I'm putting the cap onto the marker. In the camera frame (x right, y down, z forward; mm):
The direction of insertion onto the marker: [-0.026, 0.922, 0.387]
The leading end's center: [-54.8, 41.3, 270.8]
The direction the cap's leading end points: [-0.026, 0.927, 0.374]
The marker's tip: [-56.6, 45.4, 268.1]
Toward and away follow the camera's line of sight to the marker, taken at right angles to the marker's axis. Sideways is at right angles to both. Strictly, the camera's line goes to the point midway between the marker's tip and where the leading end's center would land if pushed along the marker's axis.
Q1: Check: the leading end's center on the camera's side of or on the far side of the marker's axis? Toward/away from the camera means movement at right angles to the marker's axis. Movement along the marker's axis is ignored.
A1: Far side
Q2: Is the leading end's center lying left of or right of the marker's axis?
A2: Right
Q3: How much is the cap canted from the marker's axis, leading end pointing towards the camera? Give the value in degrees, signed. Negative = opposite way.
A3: 1
